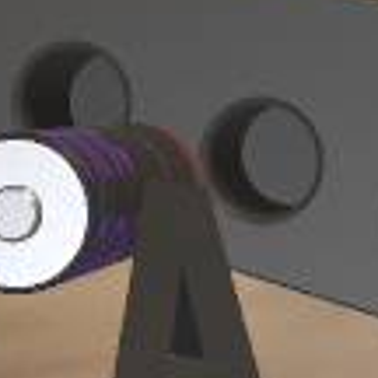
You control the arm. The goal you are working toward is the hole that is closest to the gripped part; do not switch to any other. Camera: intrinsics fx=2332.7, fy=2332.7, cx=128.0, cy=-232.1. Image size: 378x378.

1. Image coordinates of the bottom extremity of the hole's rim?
[261, 217]

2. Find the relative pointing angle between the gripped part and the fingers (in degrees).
32°

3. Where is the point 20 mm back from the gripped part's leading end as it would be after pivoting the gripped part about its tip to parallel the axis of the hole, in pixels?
[94, 196]

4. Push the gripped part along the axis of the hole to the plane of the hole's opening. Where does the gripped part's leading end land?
[227, 166]

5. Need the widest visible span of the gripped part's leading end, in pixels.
122 px

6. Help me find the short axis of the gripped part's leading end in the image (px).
117 px

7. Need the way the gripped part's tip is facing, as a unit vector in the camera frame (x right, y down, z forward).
[0.20, 0.13, 0.97]

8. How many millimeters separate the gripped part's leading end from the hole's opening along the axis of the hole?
Can't tell exactly from nearly end-on: probably 39 to 64 mm. A side view would settle it.

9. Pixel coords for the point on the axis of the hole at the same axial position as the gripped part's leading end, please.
[184, 177]

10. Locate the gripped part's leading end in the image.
[144, 185]

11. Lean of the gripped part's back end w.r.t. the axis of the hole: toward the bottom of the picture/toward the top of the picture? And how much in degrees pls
0°

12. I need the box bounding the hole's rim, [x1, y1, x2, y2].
[206, 104, 315, 216]

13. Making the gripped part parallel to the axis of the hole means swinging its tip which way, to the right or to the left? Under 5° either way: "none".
none

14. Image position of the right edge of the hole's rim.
[316, 160]

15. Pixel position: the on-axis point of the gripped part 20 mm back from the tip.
[94, 196]

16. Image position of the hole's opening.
[261, 160]
